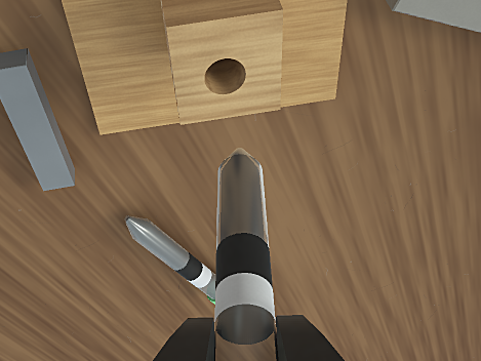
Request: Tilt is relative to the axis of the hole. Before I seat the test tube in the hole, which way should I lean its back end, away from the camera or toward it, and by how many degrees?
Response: Away from the camera, by 13 degrees.
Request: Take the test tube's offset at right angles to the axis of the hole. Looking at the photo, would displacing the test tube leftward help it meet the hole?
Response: No
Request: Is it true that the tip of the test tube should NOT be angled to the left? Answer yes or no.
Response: no
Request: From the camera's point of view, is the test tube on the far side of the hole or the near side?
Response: The far side
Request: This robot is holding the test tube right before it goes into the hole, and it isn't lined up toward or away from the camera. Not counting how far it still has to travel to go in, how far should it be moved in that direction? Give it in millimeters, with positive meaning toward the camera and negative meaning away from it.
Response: +5.9 mm
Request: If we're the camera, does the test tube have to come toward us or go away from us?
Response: toward us
